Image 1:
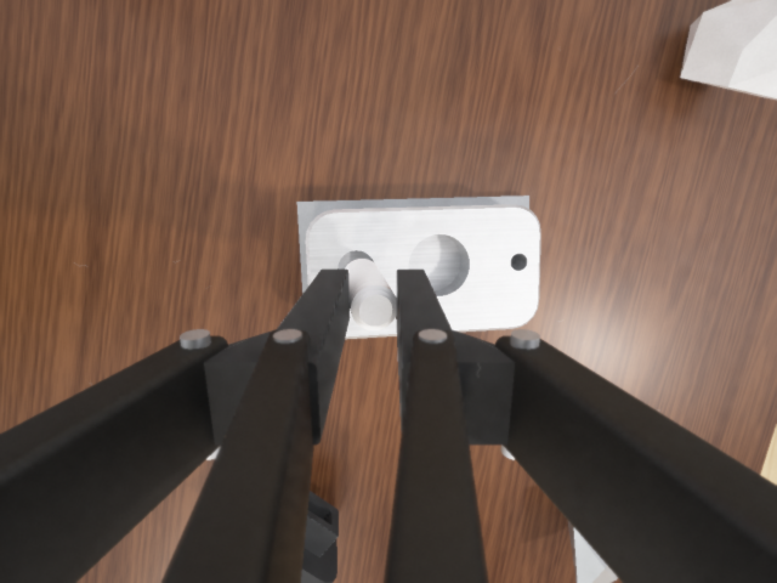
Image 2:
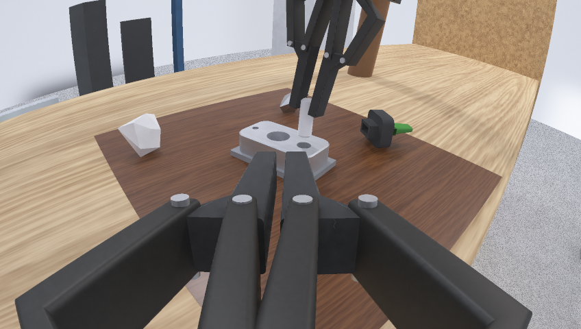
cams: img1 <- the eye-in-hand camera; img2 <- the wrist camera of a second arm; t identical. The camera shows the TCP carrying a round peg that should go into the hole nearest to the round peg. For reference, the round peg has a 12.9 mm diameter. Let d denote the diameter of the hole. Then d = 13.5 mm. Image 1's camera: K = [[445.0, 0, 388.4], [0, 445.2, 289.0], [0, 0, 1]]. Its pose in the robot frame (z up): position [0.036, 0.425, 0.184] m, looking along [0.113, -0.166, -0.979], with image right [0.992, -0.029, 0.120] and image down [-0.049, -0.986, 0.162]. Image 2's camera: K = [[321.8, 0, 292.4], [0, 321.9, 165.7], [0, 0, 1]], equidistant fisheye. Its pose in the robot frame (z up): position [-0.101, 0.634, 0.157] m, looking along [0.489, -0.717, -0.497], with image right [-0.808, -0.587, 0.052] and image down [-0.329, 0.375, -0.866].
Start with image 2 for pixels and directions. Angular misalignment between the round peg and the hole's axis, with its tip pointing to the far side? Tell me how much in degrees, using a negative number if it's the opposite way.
-8
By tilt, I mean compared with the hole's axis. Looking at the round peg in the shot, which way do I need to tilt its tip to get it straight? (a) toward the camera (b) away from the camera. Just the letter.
b
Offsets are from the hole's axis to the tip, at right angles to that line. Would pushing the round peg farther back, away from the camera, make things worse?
Yes
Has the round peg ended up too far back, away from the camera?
Yes
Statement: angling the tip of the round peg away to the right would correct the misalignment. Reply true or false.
true
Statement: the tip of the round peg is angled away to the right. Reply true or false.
false
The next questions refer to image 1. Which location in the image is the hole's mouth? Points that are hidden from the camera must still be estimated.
(356, 269)
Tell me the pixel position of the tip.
(361, 275)
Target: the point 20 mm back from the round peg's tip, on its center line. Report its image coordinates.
(368, 293)
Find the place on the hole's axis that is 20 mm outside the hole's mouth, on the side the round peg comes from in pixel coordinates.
(359, 276)
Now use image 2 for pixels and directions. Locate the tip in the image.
(304, 136)
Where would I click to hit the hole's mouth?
(303, 145)
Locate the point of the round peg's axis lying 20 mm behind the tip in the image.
(306, 115)
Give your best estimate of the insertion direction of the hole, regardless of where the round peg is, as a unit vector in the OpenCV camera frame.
[-0.05, 0.87, 0.50]
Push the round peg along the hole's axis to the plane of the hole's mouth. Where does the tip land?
(303, 144)
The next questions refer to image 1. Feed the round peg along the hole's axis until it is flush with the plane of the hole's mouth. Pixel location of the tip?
(359, 272)
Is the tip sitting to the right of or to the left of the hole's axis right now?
Right
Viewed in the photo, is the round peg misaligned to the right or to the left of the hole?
Right
